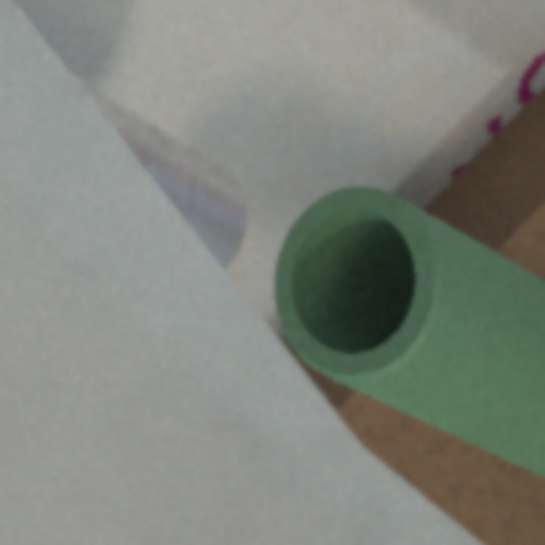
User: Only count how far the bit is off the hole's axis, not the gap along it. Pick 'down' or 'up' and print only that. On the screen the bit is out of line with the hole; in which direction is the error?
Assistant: down
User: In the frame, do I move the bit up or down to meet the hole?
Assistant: up
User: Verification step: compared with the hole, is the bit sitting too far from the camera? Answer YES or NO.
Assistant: YES
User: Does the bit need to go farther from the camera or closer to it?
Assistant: Closer to the camera, by 3.3 mm.
